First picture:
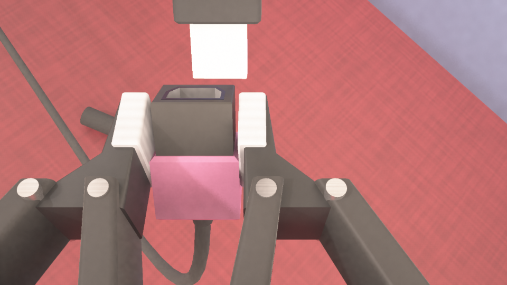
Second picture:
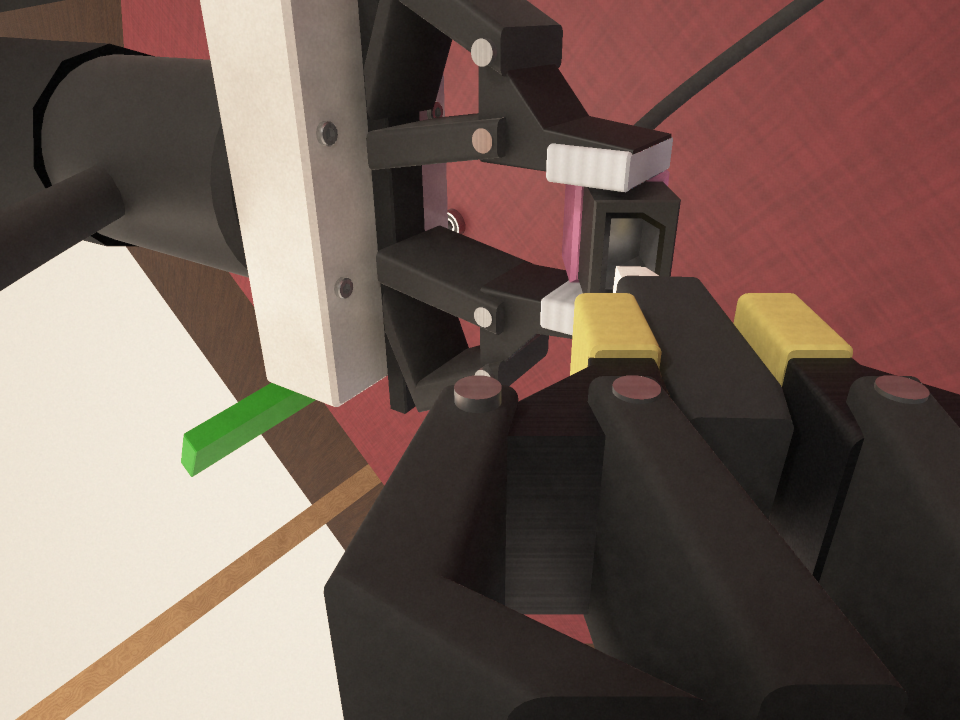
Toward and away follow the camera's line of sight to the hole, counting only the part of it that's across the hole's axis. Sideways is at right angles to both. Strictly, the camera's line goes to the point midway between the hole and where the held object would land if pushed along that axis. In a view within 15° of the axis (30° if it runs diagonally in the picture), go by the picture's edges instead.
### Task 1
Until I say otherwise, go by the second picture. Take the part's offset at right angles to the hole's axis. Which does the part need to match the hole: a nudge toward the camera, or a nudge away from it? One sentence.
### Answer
It needs a nudge toward the camera.

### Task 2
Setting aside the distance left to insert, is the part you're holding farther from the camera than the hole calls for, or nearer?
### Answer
Farther

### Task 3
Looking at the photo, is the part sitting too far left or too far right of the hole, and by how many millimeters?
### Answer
Too far left, 3 mm
